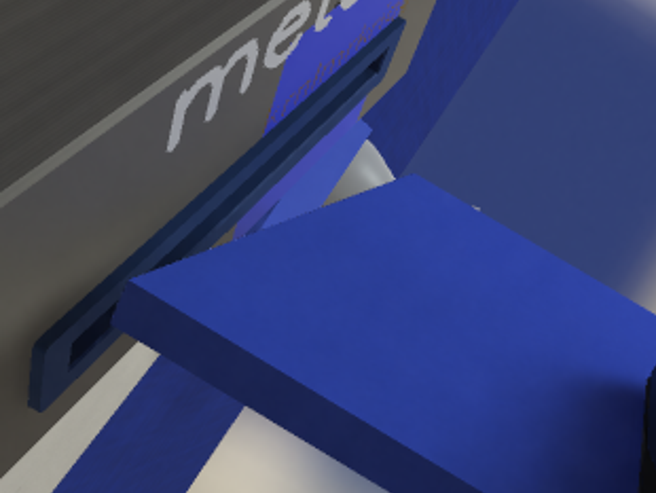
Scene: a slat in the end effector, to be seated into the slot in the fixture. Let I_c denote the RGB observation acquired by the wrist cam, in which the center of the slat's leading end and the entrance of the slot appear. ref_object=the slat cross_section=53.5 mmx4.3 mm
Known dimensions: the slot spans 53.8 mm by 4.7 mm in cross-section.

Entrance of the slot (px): (259, 178)
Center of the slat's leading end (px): (299, 228)
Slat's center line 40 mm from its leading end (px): (619, 417)
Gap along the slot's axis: 6.8 mm
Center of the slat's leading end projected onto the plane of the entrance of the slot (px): (242, 194)
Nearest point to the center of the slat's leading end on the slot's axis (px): (314, 211)
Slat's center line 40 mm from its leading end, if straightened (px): (614, 413)
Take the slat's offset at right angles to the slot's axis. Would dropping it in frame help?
No
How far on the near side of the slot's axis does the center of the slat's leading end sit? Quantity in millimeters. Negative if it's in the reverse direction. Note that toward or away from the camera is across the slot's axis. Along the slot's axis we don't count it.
1.8
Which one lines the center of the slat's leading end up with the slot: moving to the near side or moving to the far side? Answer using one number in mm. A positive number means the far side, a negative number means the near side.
1.8
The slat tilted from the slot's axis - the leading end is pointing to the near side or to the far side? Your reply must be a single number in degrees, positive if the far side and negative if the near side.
9
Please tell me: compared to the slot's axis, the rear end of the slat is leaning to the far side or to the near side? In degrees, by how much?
Near side, 9°
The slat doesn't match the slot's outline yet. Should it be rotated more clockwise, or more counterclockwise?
It should be rotated more counterclockwise.
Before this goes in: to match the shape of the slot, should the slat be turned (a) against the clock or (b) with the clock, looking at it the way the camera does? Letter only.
a
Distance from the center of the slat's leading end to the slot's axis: 3.0 mm
